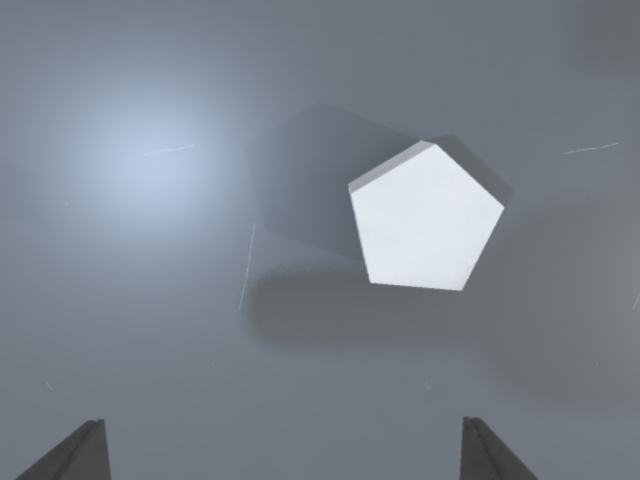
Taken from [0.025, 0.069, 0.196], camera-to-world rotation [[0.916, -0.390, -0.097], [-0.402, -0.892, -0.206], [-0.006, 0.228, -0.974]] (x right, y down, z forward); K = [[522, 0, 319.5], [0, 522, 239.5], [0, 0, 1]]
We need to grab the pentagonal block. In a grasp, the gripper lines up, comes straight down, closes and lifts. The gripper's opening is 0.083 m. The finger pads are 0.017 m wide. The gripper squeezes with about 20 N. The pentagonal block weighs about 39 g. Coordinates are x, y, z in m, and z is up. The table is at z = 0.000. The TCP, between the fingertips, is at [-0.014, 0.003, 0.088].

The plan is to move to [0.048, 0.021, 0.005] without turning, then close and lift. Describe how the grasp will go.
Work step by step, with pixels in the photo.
Open fingertips: [318, 215] and [542, 213]
Their height above the table: 0.005 m
Way in: clear.
The fingers overlap it by 0.021 m from their tips.
Width at the pads: 0.049 m
Once gripped, the pads press on it about 5° from head-on.
Weight: about 39 g
Center of mass: [417, 217], 0.001 m horizontally from the middle of where it's gripped
The pads can hold that.
Answer: It's held firmly, and lifts cleanly.

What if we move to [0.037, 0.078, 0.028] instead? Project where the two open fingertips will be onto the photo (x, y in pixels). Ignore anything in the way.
[211, 75] and [481, 71]

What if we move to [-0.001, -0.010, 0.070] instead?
[196, 431] and [501, 429]

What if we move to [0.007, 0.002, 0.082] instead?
[194, 407] and [536, 404]

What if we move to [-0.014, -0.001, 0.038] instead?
[174, 368] and [426, 366]
